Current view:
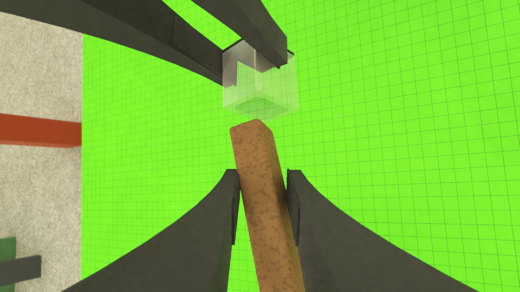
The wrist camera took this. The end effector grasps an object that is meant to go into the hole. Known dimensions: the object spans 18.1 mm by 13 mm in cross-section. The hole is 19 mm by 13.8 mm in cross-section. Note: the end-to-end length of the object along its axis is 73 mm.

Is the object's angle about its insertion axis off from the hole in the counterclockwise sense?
No.

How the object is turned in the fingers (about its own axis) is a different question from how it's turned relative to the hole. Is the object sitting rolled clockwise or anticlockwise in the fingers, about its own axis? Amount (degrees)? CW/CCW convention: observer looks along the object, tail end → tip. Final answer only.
21 degrees anticlockwise

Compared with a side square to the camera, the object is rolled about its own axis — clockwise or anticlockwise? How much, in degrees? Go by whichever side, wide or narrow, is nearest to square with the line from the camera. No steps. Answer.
17 degrees anticlockwise

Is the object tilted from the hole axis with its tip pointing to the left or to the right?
Left

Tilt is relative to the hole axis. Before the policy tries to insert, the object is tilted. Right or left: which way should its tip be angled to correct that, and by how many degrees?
Right, 9 degrees

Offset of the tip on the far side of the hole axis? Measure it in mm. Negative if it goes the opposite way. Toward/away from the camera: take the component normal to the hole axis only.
+4.1

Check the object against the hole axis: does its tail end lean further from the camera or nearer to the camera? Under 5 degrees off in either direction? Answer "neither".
neither
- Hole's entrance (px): (261, 108)
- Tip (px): (251, 129)
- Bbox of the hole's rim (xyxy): [231, 95, 290, 120]
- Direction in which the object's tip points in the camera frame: [-0.19, -0.92, 0.35]
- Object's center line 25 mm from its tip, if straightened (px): (253, 191)
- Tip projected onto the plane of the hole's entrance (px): (250, 113)
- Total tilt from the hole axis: 9 degrees
